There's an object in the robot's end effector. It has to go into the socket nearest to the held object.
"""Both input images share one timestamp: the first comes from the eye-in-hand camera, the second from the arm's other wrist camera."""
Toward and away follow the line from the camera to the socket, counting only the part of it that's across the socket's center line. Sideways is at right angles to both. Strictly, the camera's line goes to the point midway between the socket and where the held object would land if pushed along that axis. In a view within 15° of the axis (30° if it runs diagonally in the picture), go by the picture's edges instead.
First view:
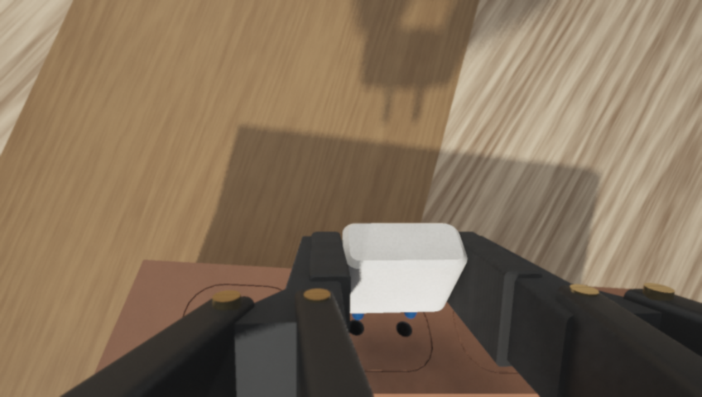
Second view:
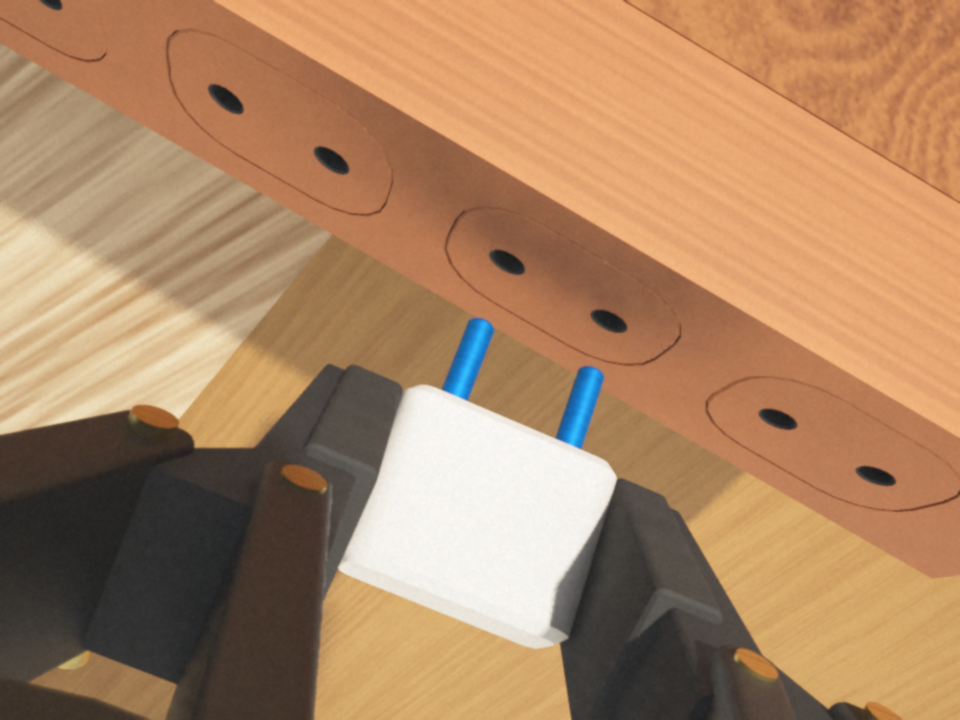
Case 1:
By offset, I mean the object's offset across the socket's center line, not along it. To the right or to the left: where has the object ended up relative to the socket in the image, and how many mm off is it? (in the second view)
To the right, 1.2 mm
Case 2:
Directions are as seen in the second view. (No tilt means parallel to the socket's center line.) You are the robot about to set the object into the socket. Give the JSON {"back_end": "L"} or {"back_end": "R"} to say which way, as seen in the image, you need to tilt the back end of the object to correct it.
{"back_end": "L"}
